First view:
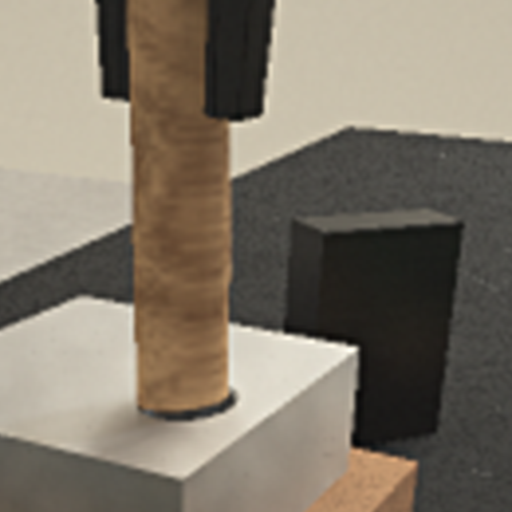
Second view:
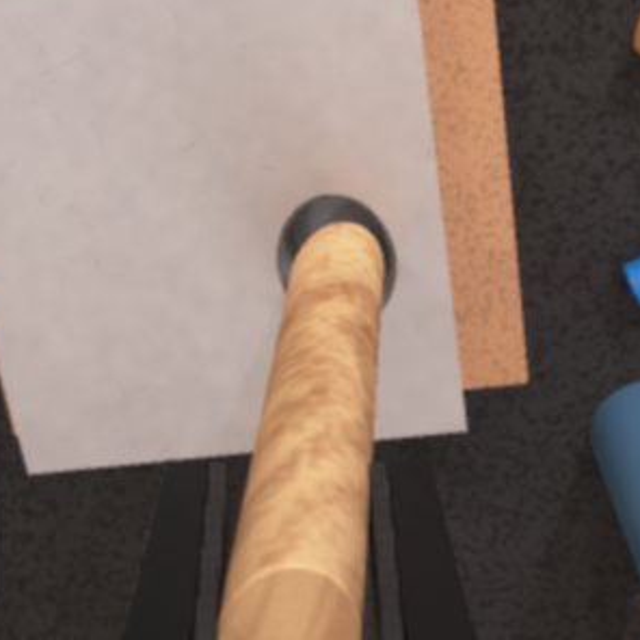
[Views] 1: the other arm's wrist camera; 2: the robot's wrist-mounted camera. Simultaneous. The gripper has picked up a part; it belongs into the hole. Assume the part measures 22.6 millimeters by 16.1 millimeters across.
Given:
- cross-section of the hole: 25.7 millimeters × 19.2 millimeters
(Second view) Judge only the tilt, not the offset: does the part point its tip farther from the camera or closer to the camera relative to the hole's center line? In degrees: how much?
2° farther
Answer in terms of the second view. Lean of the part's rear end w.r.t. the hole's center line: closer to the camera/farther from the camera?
closer
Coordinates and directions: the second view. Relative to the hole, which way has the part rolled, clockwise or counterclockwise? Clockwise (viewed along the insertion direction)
clockwise
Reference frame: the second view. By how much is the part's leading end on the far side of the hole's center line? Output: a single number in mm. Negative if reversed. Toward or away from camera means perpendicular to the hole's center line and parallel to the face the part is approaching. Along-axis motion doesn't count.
2.3
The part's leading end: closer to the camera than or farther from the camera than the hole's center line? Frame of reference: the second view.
farther
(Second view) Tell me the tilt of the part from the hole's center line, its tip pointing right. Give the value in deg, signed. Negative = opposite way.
3
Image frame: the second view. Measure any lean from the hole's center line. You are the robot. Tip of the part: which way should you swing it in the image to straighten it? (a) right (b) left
b
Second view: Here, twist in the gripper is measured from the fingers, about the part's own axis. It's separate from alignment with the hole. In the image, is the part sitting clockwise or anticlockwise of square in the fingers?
clockwise
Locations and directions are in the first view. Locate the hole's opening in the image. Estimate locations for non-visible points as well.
[188, 399]
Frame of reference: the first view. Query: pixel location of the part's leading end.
[182, 399]
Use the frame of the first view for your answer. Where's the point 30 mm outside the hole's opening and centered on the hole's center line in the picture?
[191, 267]
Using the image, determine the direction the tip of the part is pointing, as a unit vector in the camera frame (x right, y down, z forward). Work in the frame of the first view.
[-0.01, 0.92, 0.39]
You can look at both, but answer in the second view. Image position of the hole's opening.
[336, 264]
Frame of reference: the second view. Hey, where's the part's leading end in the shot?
[336, 277]
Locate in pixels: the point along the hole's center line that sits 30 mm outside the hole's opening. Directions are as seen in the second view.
[335, 358]
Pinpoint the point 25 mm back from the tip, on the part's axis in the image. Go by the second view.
[326, 350]
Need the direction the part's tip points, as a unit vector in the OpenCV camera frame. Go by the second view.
[0.09, -0.35, 0.93]
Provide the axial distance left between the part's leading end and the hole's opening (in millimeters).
0.7
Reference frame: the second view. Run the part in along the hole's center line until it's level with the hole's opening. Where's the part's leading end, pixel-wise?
[336, 275]
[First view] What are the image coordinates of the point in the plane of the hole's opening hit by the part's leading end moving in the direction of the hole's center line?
[182, 402]
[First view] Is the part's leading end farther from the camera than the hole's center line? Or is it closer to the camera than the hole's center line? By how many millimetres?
1.8 mm closer
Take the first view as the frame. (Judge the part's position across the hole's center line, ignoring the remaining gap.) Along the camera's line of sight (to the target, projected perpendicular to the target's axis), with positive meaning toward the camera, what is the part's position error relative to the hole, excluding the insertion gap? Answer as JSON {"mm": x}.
{"mm": 1.8}
